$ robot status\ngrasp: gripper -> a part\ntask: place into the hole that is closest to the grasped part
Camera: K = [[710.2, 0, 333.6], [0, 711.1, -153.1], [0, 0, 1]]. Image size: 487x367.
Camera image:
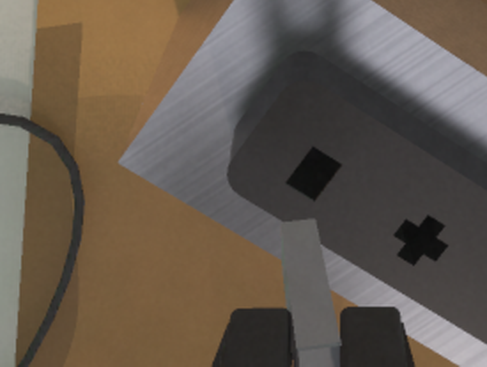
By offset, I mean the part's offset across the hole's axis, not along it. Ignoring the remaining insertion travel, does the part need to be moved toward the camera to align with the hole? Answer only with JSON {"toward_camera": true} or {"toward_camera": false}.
{"toward_camera": true}

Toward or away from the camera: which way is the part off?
Away from the camera

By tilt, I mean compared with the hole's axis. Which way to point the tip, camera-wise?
Toward the camera.

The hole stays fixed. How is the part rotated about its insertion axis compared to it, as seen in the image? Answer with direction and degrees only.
counterclockwise 36 degrees

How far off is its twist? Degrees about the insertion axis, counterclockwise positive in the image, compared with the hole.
+36

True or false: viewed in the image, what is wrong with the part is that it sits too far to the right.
False

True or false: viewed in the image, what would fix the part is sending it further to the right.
True

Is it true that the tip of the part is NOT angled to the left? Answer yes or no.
no
